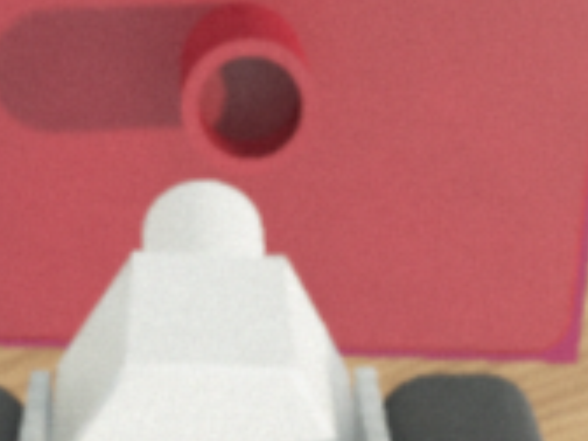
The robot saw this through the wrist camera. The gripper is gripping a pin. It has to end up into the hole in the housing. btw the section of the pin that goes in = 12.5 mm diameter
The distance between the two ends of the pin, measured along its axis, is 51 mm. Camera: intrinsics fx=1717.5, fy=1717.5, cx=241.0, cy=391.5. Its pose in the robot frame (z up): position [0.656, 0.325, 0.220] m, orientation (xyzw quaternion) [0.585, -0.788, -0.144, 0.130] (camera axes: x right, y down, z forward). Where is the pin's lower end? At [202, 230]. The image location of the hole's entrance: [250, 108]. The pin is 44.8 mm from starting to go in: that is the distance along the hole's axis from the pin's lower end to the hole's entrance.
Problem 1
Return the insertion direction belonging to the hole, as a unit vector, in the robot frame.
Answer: [0.00, 0.00, -1.00]
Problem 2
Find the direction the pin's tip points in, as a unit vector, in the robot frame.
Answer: [0.12, -0.05, -0.99]
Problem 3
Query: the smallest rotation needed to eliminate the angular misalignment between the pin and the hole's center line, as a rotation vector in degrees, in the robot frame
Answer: [3, 7, 0]
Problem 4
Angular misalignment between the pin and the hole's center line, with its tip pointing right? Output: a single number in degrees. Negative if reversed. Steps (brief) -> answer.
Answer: Tip at [202, 230]
30 mm back along its center line: [204, 365]
If it were straight, that would be at [207, 326]
The difference has a component of 3.8 px left
At about 10.91 px/mm, that's 3.8 / 10.91 = 0.3 mm
Its back end leans asin(0.3 / 30) = 1° that way, so its tip points right
Answer: 1
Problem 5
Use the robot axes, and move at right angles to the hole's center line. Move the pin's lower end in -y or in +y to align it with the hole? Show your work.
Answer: Move right ≈ 7.1 mm, along [-0.28, -0.96, 0.00]
Move down in the image ≈ -3.0 mm, along [-0.96, 0.28, 0.00]
y: 7.1 × -0.96 + -3.0 × 0.28 = -7.7 mm
Answer: -y
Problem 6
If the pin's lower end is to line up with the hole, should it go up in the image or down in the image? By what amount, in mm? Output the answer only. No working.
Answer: 3.0 mm up
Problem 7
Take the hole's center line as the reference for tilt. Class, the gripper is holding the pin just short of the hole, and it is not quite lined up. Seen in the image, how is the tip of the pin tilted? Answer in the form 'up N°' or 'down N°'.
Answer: up 7°
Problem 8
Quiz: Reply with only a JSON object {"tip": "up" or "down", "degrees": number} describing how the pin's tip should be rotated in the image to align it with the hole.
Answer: {"tip": "down", "degrees": 7}
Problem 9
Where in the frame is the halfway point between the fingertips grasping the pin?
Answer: [203, 419]
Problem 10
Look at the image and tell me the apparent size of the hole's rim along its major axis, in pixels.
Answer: 106
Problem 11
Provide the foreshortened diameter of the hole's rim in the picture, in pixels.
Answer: 104
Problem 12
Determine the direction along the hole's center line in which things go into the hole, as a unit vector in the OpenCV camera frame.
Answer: [-0.04, -0.38, 0.92]
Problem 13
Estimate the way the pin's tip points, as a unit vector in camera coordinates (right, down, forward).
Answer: [-0.03, -0.50, 0.87]
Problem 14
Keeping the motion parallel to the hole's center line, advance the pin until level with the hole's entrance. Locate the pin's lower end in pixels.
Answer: [196, 131]
